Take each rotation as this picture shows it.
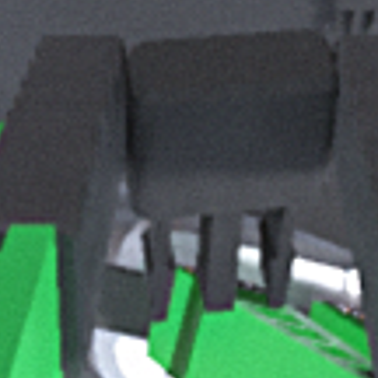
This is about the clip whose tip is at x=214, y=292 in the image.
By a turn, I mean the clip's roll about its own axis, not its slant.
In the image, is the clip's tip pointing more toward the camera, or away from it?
away

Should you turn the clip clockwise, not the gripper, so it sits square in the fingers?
yes
